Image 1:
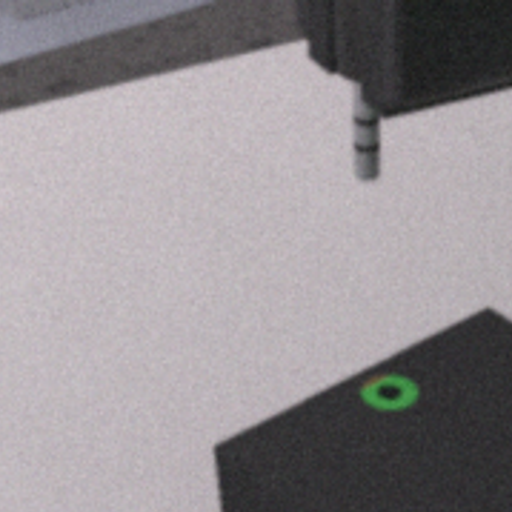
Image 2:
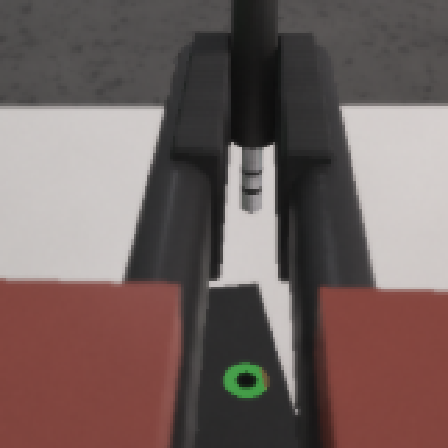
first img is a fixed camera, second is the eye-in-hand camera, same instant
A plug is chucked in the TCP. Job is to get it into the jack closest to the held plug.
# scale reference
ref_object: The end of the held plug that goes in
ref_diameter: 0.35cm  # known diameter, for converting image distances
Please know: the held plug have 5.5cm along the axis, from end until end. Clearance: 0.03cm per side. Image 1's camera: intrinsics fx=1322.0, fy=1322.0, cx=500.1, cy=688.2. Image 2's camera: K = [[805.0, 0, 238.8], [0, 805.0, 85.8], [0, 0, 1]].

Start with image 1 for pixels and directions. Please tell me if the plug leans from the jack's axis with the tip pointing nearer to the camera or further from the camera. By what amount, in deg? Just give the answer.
0.0 deg
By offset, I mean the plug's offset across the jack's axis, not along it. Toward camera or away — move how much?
1.7 mm away from the camera.
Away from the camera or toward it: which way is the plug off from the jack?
toward
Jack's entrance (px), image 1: (389, 392)
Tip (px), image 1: (367, 177)
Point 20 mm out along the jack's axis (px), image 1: (390, 276)
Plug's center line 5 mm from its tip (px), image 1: (366, 141)
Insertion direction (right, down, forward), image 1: [-0.07, 0.66, 0.75]
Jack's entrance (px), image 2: (246, 380)
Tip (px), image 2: (250, 209)
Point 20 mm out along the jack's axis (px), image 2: (247, 295)
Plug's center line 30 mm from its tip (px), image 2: (254, 48)
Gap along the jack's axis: 35.6 mm
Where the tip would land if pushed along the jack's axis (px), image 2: (247, 366)
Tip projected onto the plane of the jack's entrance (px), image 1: (368, 398)
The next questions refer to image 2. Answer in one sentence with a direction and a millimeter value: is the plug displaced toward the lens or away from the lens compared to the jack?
It is displaced 3.6 mm away from the lens.
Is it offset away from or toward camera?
Away
